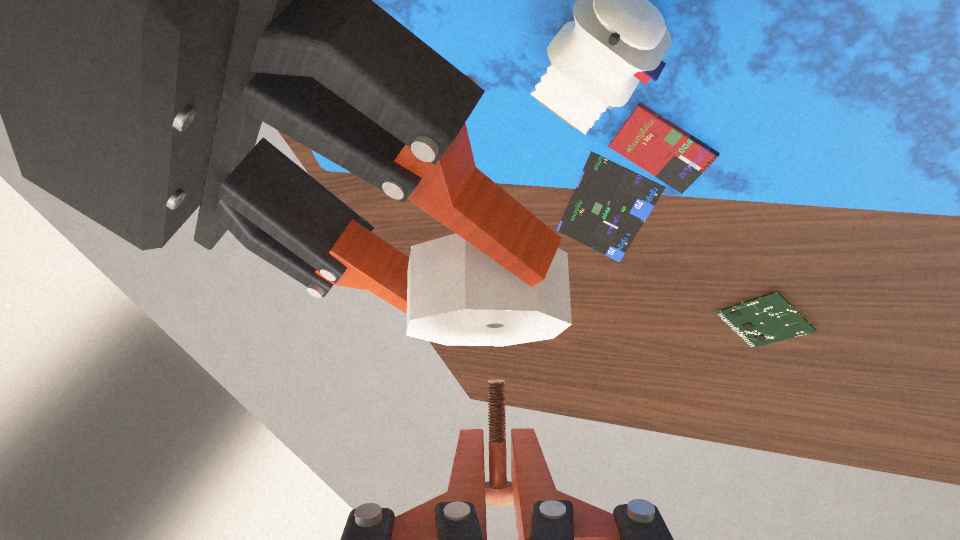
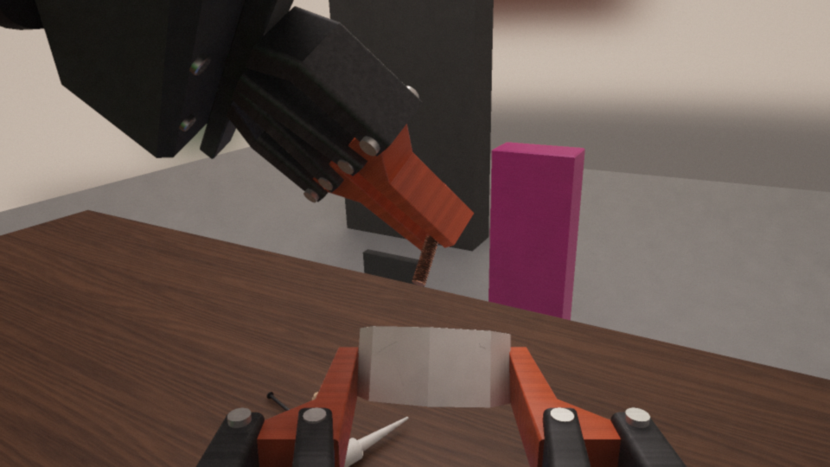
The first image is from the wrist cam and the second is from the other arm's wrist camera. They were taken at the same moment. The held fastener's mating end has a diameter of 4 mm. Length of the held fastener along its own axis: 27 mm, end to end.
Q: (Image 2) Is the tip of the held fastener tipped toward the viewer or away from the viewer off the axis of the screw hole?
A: toward
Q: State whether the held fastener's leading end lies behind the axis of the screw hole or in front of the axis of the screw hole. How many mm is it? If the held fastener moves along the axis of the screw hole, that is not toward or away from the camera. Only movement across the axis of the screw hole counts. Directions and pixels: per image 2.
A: 0 mm
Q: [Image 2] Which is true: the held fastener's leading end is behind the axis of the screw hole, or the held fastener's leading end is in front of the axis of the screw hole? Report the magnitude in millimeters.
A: 0 mm
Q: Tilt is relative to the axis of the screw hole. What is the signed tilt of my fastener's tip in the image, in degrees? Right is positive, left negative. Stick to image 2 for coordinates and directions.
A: -14°
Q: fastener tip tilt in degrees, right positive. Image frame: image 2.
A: -14
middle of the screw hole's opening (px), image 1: [495, 325]
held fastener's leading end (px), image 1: [496, 380]
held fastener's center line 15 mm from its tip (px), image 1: [497, 448]
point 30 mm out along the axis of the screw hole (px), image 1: [498, 463]
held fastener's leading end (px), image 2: [418, 283]
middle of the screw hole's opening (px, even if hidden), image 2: [416, 330]
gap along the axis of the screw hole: 12 mm
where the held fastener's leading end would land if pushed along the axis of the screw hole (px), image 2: [416, 330]
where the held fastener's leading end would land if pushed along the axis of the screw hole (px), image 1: [495, 325]
